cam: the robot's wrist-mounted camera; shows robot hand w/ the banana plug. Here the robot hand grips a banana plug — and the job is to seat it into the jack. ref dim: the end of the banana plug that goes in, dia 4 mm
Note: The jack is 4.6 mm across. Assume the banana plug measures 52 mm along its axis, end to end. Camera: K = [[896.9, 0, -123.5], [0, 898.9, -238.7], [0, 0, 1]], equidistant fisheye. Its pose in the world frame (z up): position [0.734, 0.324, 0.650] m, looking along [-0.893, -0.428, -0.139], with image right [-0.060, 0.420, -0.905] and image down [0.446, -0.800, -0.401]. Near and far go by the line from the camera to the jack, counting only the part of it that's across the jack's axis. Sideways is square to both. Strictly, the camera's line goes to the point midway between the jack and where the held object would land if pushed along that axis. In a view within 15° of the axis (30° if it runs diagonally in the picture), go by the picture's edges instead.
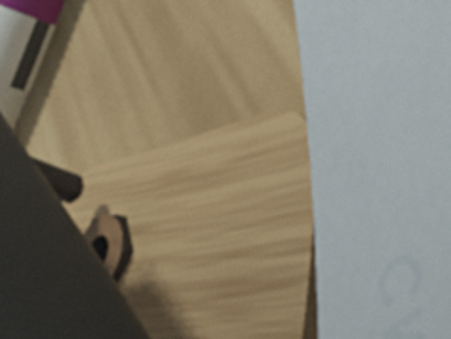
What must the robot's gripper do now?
Tilt the banana plug's rear end 4 degrees down in the image and 2 degrees farther from the camera, pivoting on its leading end. Move the banana plug 7.0 mm down in the image and 5.5 mm closer to the camera. Then push it straight in.

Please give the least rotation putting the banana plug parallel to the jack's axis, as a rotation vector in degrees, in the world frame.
[4, 2, 0]

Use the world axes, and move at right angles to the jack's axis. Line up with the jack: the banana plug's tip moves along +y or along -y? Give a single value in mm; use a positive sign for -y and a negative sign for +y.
0.2

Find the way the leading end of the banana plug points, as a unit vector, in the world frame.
[0.03, -0.08, -1.00]

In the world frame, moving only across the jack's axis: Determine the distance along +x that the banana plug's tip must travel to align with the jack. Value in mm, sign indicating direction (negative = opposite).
8.9

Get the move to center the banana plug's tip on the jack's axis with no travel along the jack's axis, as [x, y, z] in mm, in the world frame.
[8.9, -0.2, 0.0]

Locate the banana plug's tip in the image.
[77, 190]

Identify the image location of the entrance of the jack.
[98, 252]

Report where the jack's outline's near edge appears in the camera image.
[107, 255]

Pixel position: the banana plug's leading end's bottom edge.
[73, 200]

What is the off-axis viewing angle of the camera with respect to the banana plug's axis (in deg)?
58 degrees

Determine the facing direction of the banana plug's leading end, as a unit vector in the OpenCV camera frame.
[0.87, 0.48, 0.14]

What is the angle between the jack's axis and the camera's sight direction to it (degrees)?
58 degrees

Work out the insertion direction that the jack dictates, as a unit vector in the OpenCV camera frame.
[0.91, 0.40, 0.14]

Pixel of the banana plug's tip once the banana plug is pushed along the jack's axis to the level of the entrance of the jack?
[91, 194]
